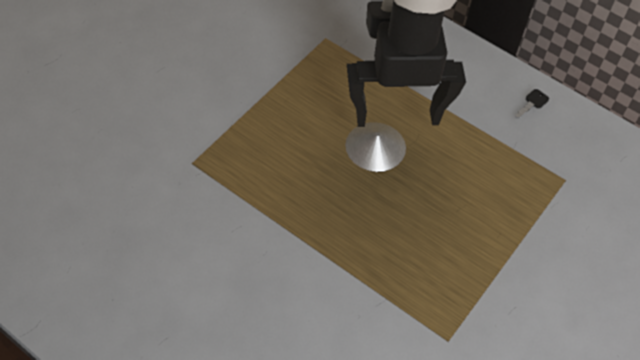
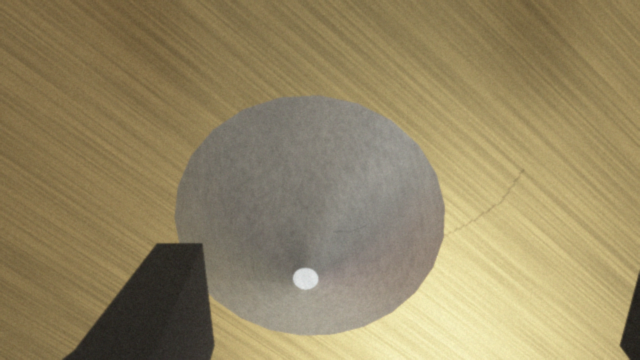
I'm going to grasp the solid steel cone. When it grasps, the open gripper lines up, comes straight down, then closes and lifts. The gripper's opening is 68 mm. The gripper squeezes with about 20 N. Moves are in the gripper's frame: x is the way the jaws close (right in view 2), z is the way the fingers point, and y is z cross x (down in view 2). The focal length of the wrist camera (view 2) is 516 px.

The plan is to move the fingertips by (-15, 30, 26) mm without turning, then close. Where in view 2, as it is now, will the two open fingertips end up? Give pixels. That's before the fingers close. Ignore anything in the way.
(182, 335) and (475, 335)

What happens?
It slips out as the fingers close.
